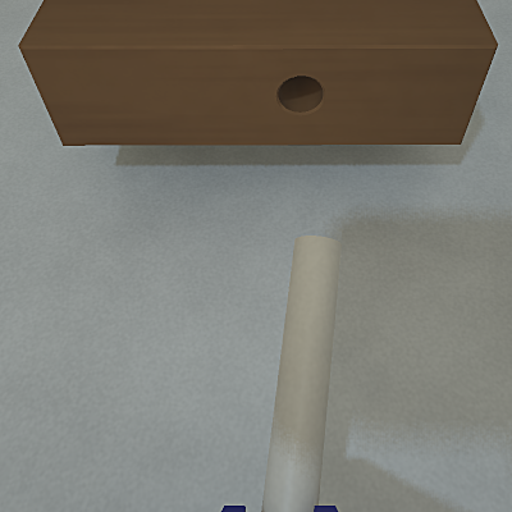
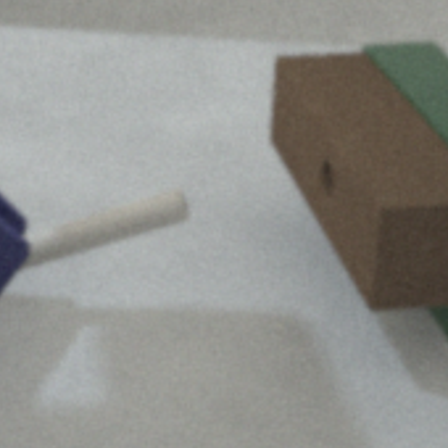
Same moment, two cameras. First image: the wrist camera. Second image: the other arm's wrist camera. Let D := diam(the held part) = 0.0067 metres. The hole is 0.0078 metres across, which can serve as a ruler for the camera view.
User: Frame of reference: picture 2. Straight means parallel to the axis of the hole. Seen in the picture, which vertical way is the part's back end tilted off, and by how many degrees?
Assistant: Down, 13°

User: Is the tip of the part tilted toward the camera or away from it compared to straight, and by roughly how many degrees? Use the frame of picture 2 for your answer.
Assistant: Toward the camera, 16°

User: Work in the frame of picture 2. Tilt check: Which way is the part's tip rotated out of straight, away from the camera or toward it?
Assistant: The tip is rotated 16° toward the camera.

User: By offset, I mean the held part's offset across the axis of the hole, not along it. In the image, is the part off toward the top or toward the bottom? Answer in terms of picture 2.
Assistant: Bottom

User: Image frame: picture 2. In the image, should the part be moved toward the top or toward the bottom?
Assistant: Top
